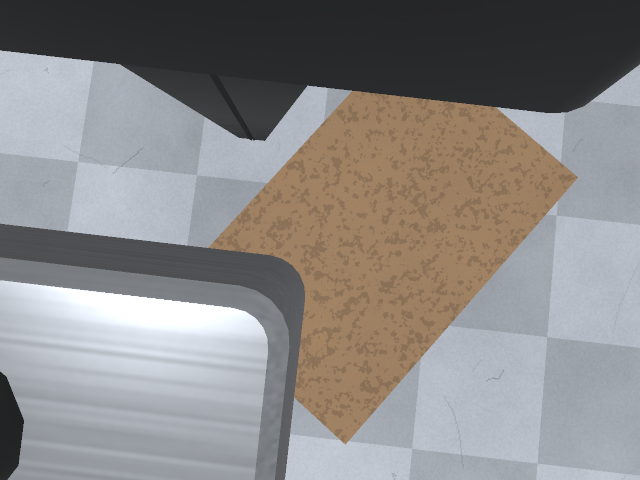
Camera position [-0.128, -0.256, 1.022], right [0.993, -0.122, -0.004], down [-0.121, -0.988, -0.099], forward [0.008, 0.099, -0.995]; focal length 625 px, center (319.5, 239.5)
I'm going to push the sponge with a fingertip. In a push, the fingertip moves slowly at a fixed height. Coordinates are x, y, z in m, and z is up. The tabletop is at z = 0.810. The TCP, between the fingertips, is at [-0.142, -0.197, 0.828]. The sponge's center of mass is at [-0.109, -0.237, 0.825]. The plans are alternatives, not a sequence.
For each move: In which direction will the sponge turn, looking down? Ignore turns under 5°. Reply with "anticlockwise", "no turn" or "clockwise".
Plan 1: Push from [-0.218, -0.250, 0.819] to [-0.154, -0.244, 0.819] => no turn
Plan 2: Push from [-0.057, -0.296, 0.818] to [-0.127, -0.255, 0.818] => clockwise
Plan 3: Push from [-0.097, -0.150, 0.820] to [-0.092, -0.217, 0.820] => clockwise
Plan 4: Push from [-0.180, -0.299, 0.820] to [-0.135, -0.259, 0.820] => no turn
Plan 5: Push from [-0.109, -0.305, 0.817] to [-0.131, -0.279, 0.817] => clockwise
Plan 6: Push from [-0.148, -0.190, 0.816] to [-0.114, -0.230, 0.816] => no turn
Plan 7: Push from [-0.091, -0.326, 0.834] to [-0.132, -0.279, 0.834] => clockwise
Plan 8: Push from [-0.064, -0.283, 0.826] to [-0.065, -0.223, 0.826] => anticlockwise
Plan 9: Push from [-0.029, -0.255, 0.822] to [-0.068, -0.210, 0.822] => anticlockwise
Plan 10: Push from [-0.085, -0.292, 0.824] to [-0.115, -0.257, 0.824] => clockwise
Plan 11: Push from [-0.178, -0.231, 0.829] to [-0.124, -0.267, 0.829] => anticlockwise
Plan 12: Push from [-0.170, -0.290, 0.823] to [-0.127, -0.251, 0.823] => no turn
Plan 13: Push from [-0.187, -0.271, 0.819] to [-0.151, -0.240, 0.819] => clockwise
